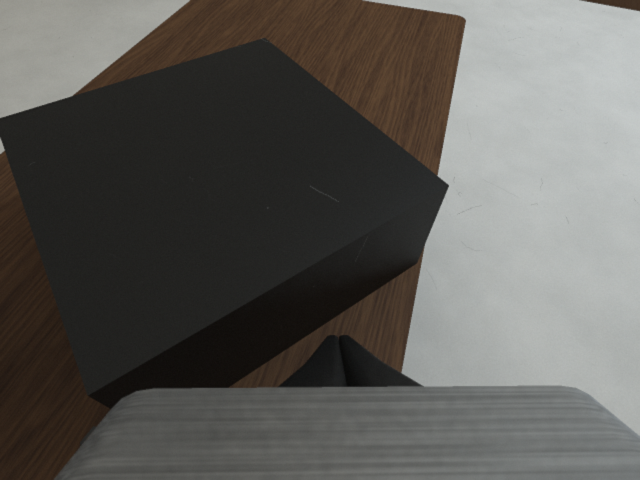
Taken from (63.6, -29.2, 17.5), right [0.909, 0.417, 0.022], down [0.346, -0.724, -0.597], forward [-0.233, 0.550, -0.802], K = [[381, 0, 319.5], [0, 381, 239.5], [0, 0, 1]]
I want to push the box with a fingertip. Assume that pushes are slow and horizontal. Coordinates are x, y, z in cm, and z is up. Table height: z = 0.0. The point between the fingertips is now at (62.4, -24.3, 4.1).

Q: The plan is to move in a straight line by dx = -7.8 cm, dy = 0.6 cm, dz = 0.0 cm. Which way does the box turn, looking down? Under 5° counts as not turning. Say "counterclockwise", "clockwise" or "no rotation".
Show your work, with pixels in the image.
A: The push goes from (337, 350) to (169, 260).
In the image, it goes mostly left.
The center of mass is at (221, 196). Projected to the push's height, it's at (217, 181).
The push's line passes below the center of mass.
Pushing left, below the center of mass, turns it clockwise.
Answer: clockwise
